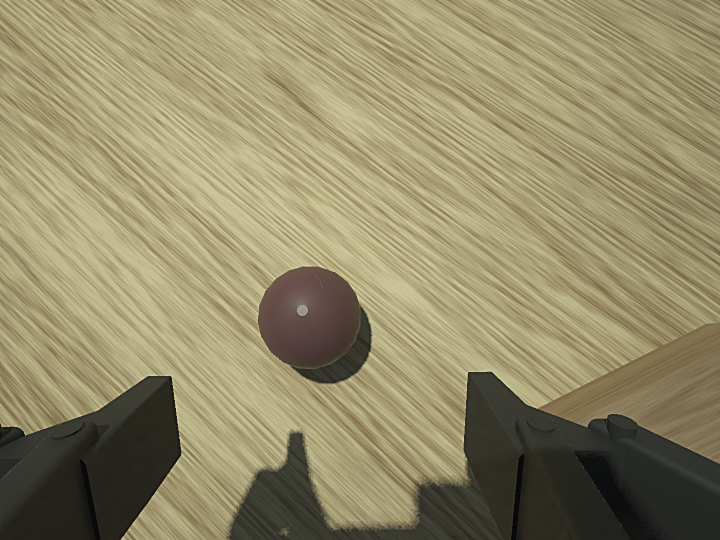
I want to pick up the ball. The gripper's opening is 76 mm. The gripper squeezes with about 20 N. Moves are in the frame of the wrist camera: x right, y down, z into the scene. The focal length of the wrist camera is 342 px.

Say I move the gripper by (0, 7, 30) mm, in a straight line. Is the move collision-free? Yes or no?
Yes

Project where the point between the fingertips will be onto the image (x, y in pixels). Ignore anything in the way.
(330, 399)

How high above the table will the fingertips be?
63 mm
